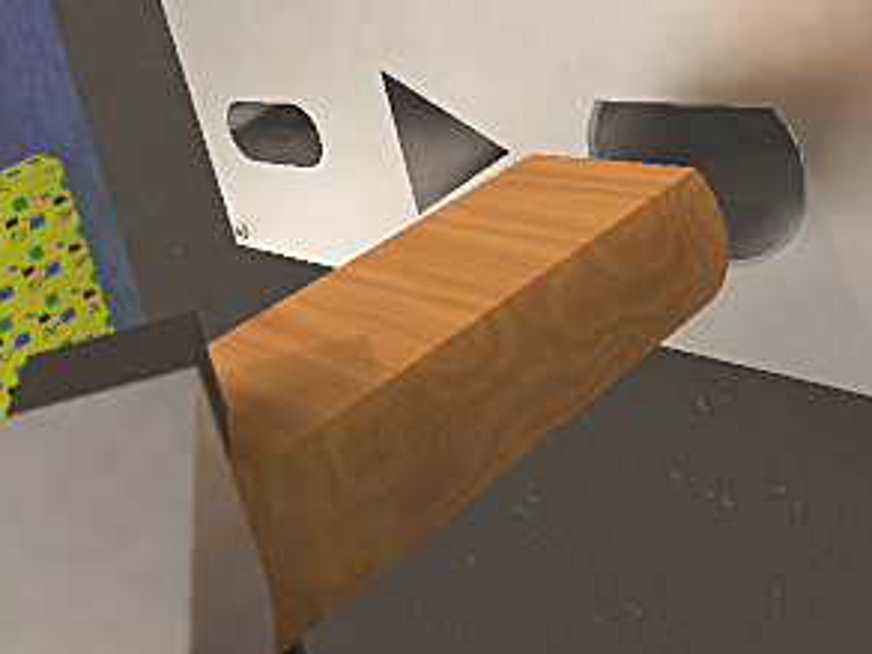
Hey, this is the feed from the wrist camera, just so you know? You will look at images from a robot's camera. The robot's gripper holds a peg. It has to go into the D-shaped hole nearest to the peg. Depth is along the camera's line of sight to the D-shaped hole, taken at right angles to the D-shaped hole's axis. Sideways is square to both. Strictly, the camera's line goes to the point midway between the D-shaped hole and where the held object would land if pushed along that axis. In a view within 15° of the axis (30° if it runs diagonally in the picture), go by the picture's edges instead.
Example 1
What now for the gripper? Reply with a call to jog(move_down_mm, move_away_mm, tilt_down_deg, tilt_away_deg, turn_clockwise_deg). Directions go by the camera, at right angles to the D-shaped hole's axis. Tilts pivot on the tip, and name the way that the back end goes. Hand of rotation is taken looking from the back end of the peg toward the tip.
jog(-0.3, 0.4, 1, 0, 0)
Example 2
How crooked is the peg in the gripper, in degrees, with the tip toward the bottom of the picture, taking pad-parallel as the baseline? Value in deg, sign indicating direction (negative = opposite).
0
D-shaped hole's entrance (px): (688, 166)
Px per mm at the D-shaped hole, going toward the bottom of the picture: 5.9
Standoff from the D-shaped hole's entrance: 22.4 mm
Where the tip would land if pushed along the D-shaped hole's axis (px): (690, 166)
